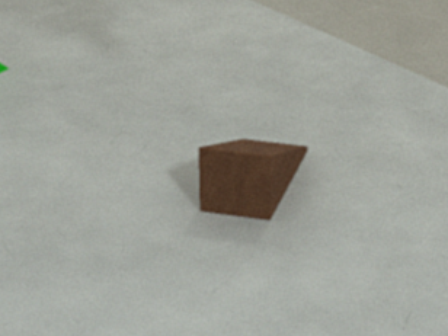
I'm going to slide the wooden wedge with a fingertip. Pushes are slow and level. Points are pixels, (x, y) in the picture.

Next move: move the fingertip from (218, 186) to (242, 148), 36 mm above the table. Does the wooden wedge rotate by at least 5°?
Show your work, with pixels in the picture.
In the picture, it goes mostly up.
The center of mass is at (250, 169). Projected to the push's height, it's at (249, 136).
The push's line passes through the center of mass.
Pushing up, through the center of mass, slides it with almost no turn.
Answer: No.
